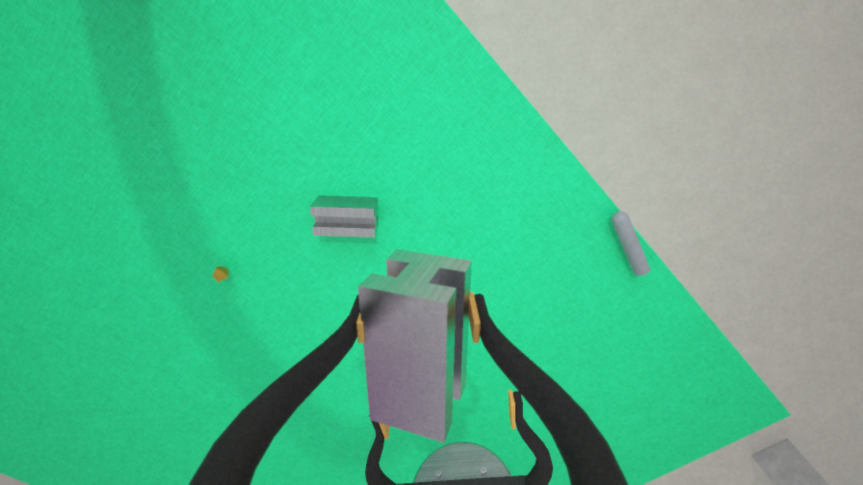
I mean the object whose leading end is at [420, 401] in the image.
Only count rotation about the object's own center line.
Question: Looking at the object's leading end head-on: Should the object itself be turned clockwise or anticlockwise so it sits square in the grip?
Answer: Clockwise
